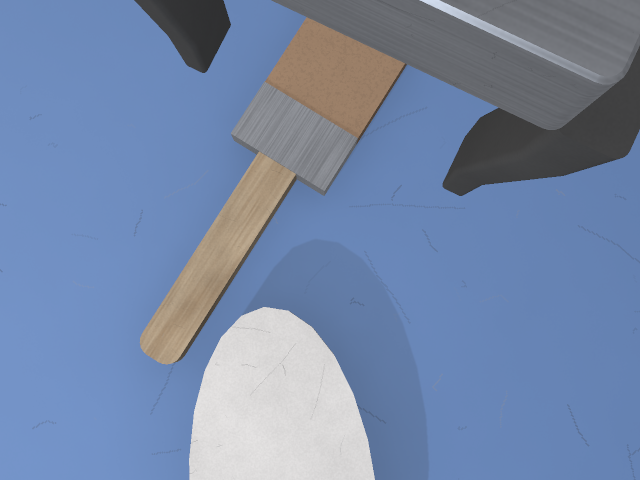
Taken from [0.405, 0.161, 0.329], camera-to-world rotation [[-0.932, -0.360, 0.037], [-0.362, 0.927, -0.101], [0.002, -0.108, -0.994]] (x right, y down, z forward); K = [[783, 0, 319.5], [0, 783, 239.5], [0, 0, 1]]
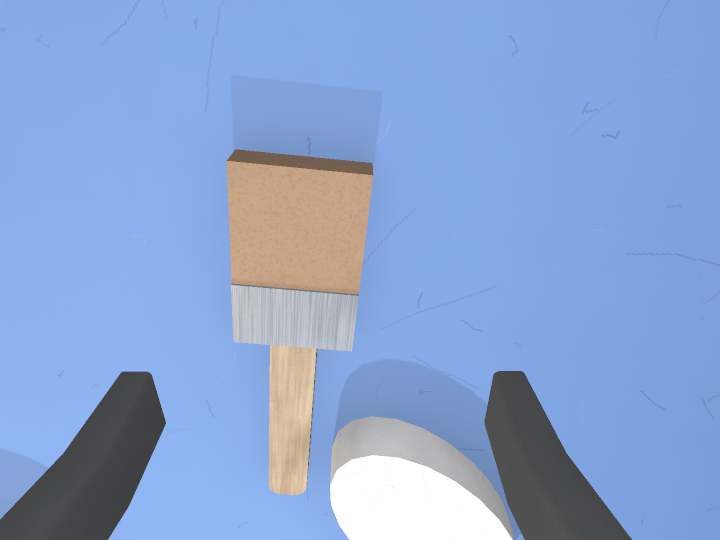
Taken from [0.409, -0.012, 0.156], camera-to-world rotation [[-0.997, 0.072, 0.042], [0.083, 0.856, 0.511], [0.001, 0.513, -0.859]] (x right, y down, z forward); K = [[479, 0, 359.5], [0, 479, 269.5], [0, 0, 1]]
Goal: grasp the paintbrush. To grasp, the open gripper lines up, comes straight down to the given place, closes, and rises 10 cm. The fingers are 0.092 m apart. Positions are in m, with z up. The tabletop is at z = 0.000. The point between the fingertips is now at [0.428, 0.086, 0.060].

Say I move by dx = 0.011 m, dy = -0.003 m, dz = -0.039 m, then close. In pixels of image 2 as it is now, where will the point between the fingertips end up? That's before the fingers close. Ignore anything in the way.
[297, 310]

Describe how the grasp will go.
The fingers miss it, and close on air.

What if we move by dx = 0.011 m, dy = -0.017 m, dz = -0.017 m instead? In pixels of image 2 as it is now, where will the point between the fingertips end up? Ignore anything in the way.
[282, 318]

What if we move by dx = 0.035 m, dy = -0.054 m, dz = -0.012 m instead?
[157, 213]
